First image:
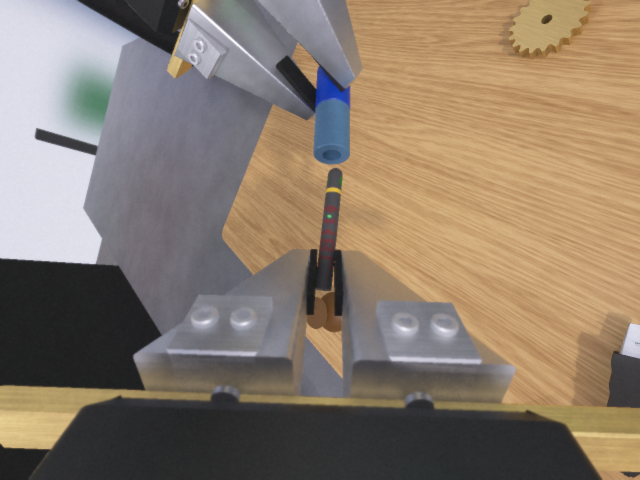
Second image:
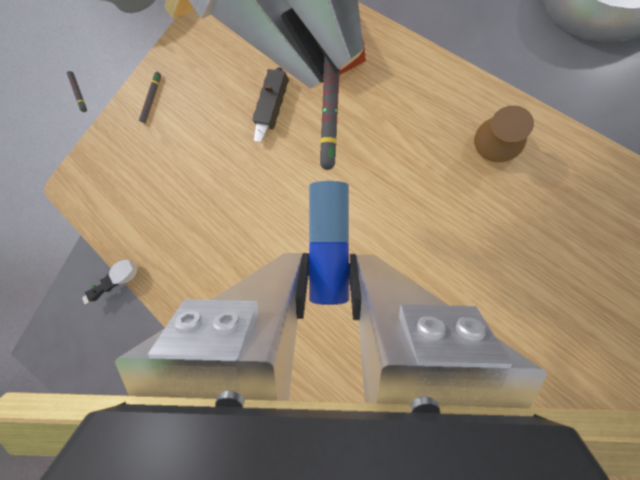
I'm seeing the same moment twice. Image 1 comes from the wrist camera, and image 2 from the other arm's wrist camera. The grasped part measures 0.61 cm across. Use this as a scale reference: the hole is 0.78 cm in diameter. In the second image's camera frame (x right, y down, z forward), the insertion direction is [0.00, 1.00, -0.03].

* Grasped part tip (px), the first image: (335,169)
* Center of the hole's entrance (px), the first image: (331,155)
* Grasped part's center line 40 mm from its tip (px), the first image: (325,263)
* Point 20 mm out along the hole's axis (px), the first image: (330,198)
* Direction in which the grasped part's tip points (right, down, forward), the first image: [0.11, -0.94, 0.31]
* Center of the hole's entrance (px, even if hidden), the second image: (328,184)
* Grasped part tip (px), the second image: (327,170)
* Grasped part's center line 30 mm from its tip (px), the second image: (330,91)
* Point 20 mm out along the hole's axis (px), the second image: (328,132)
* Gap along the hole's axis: 6 mm
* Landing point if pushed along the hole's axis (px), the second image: (327,185)
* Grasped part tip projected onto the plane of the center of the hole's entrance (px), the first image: (336,156)
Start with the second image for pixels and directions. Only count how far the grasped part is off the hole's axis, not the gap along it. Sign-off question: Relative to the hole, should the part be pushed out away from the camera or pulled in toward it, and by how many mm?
In toward the camera, 2 mm
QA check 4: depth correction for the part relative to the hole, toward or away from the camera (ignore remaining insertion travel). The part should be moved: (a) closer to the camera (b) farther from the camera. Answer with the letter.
a
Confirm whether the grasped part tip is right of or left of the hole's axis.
Left
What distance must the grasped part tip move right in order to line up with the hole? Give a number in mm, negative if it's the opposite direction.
1
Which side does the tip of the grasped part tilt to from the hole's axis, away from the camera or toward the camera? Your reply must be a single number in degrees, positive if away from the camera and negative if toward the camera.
3
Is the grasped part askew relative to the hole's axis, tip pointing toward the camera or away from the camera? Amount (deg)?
Away, 3°
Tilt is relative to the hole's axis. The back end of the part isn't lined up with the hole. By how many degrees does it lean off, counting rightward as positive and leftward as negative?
+3°
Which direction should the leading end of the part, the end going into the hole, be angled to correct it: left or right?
right
